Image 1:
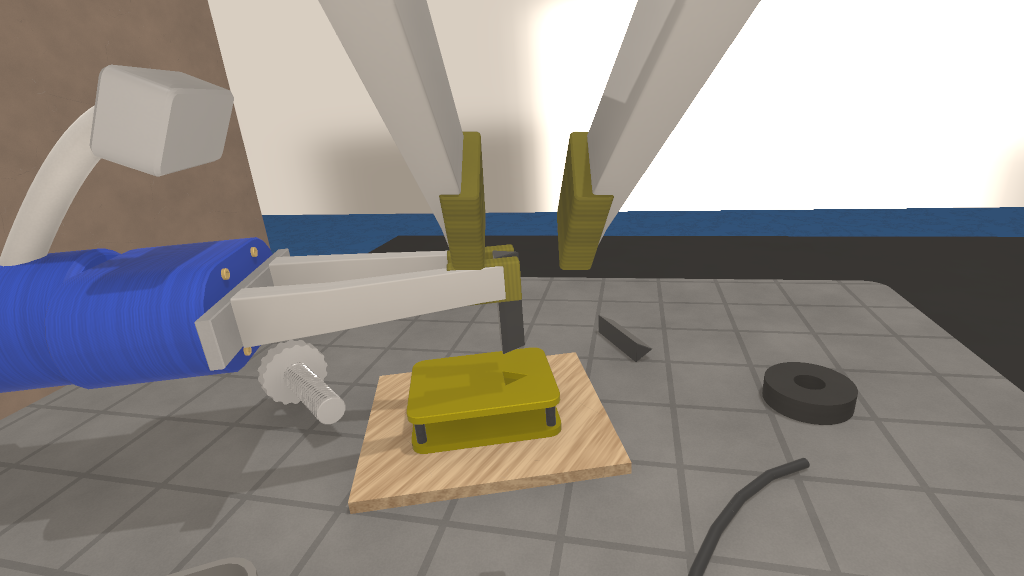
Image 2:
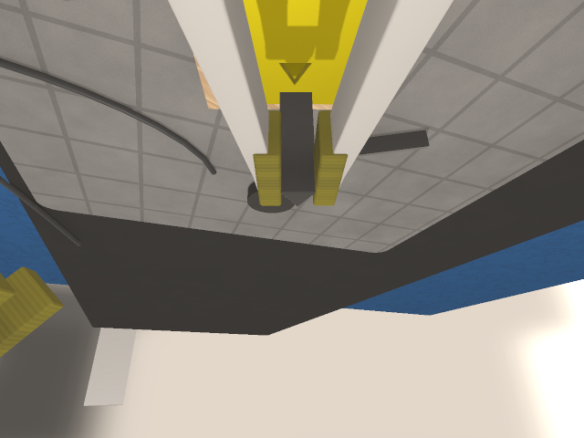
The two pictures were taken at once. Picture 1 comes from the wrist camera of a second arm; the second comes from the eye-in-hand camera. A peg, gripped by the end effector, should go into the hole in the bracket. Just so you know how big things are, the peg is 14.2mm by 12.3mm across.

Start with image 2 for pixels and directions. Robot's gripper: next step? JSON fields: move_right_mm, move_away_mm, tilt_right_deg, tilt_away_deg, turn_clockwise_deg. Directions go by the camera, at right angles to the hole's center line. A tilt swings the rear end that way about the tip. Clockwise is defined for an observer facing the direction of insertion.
{"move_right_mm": 0.0, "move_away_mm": 0.1, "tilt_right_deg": 0, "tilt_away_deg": 0, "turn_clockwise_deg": 0}
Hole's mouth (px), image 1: (512,376)
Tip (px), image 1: (509,347)
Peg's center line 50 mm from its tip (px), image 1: (501,256)
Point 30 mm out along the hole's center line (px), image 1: (507,326)
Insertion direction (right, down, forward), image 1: [0.07, 0.93, 0.35]
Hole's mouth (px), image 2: (295,70)
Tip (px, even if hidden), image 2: (295,98)
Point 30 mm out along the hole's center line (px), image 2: (295,119)
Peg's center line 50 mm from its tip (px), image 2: (297,194)
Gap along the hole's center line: 17.6 mm
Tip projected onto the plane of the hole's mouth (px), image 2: (295,70)
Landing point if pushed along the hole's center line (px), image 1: (511,376)
